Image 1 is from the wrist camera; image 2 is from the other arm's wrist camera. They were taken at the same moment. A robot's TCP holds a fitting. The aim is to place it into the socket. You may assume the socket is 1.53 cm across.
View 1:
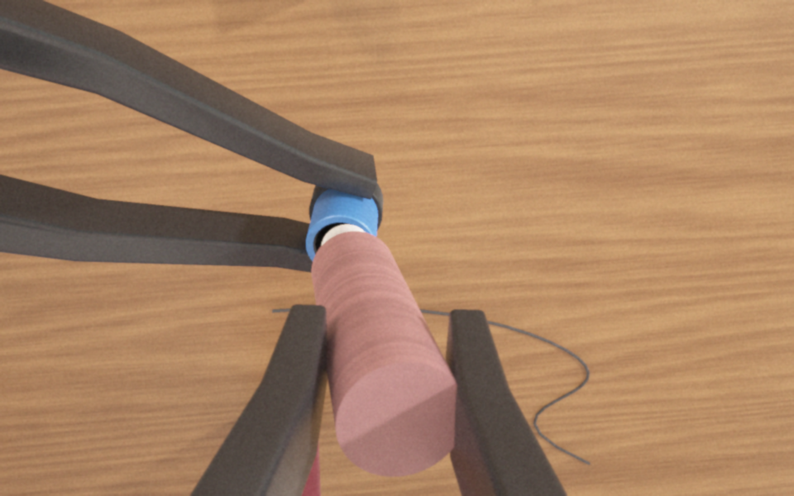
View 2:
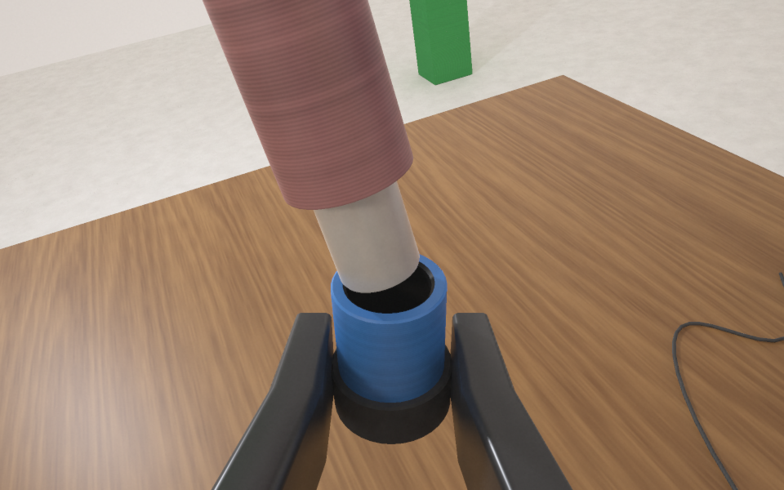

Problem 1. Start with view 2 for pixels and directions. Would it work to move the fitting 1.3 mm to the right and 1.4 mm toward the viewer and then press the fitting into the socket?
No. Tilt the fitting's tail end 14.5 degrees to the right and 6.6 degrees toward the viewer, pivoting on its tip. Then make that move, and slide it straight in.
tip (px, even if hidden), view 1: [345, 247]
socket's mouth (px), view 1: [340, 246]
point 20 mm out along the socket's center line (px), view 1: [334, 284]
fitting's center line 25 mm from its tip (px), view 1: [355, 278]
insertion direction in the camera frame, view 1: [0.01, -0.52, 0.86]
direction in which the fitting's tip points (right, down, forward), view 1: [-0.18, -0.32, 0.93]
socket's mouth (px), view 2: [388, 282]
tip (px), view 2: [380, 268]
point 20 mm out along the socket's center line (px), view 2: [385, 186]
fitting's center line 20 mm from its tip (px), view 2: [346, 169]
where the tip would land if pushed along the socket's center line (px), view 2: [381, 277]
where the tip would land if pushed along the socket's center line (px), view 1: [346, 244]
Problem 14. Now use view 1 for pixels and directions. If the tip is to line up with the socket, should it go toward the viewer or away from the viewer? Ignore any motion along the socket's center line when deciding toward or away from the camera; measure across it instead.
away
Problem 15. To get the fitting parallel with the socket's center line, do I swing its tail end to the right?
no
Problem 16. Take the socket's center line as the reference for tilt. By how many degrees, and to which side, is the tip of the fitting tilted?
8.4° to the left
